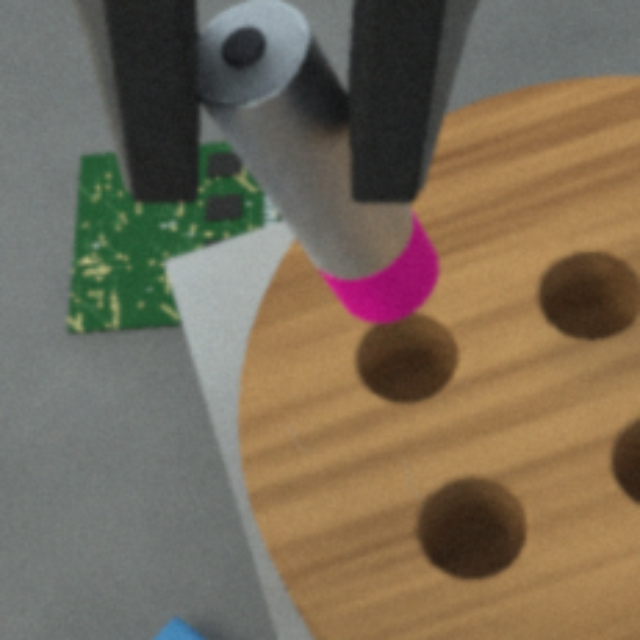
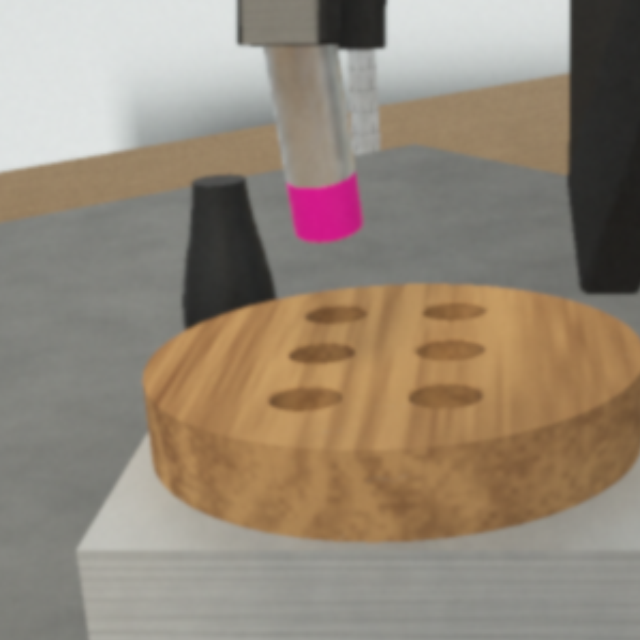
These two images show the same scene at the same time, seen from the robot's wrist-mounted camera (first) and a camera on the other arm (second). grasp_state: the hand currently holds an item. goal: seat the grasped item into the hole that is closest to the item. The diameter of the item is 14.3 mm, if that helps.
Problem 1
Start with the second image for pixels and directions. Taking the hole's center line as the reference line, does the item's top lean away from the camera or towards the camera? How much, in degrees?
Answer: 11 degrees towards

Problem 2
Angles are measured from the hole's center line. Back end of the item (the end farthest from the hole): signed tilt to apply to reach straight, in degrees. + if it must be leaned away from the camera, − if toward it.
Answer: 11°

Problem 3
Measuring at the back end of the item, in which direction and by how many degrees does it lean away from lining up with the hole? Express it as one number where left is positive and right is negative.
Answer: +5°

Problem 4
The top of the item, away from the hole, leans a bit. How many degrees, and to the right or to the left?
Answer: 5° to the left

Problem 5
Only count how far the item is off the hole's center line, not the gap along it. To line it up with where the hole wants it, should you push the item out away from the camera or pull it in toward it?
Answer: Push out

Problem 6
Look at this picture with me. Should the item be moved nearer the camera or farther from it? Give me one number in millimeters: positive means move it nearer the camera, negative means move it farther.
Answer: -2.5 mm

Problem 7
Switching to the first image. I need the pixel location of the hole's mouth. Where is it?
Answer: (407, 356)

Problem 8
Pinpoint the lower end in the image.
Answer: (388, 276)

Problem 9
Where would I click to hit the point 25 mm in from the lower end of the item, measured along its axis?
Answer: (325, 176)

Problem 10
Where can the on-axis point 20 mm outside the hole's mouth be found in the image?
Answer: (394, 293)

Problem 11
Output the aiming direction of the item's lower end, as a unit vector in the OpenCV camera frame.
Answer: [0.36, 0.43, 0.82]

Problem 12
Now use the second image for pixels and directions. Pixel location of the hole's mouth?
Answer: (305, 397)

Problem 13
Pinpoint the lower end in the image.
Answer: (329, 228)

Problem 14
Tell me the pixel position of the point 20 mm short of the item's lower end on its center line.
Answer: (314, 137)

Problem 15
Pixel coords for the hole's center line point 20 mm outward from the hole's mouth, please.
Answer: (299, 310)

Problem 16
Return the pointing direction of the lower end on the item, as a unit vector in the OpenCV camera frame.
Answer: [0.17, 0.83, 0.53]

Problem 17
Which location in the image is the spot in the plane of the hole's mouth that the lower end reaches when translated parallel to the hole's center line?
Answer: (339, 398)

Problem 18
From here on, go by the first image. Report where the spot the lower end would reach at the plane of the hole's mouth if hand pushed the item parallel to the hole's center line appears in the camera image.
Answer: (413, 400)

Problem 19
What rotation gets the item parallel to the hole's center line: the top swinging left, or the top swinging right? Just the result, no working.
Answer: Right

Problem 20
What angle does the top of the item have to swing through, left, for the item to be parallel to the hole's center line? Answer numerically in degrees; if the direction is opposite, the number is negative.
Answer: -12
